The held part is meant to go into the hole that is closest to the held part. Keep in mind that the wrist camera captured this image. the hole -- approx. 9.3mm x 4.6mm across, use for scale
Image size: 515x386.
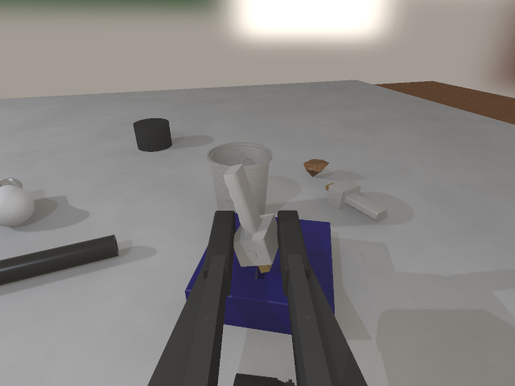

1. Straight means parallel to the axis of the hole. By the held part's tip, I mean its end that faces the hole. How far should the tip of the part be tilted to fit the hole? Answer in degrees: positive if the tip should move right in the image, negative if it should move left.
-17°
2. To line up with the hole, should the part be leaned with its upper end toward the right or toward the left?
Its upper end should be leaned toward the right.
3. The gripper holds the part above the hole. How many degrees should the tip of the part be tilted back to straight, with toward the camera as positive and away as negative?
-6°
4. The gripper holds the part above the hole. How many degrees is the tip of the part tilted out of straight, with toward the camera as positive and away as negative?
+6°
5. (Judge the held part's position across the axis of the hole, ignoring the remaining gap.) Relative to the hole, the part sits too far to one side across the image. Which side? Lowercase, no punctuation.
right
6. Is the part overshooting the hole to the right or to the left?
right
